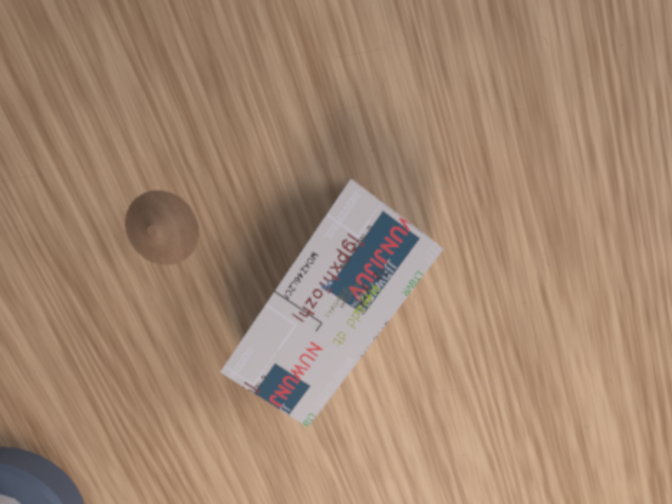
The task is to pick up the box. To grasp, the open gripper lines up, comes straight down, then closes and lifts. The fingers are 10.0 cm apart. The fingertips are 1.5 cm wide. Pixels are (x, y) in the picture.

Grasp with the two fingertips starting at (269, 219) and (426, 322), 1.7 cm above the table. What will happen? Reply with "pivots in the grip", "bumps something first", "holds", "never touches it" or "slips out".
holds
